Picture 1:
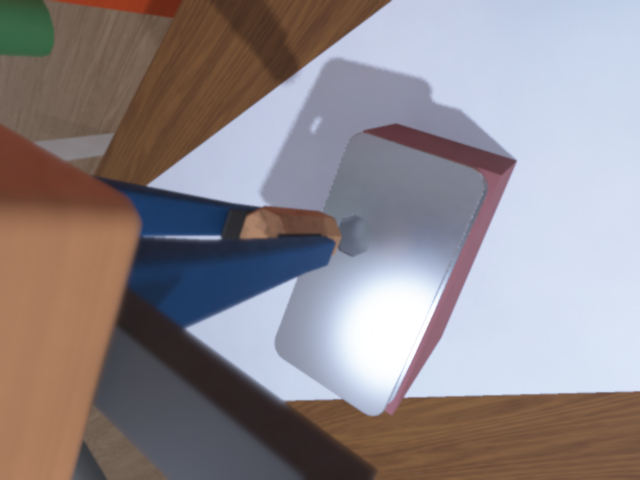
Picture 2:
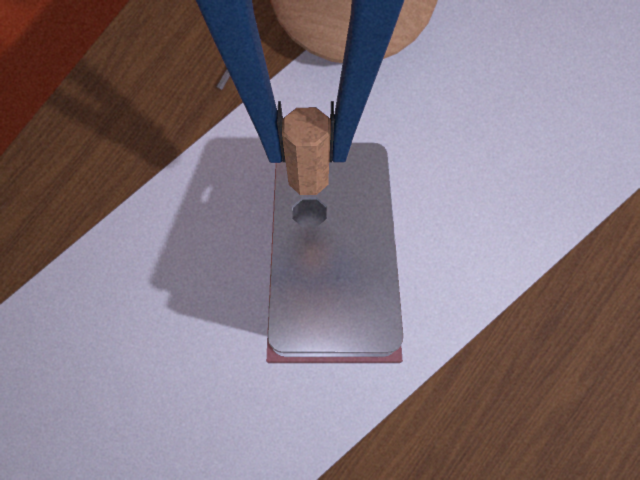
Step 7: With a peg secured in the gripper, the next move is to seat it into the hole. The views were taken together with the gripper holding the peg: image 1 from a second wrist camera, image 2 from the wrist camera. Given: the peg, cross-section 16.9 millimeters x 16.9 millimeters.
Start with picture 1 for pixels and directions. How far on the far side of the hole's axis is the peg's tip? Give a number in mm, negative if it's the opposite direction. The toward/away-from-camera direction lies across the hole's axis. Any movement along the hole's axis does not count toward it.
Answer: 0
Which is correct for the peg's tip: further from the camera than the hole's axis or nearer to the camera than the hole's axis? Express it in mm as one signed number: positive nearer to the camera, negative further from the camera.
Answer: 0
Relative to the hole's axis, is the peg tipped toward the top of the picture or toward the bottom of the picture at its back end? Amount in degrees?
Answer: 0°
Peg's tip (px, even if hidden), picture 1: [319, 235]
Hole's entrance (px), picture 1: [352, 235]
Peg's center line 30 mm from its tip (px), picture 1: [273, 236]
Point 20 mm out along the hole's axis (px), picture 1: [332, 235]
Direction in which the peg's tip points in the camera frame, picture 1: [0.47, -0.02, 0.88]
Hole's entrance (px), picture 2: [309, 212]
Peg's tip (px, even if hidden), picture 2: [308, 178]
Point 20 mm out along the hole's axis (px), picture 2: [308, 191]
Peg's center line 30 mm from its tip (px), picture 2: [306, 134]
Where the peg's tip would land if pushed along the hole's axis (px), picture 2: [309, 212]
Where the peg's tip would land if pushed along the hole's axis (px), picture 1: [352, 235]
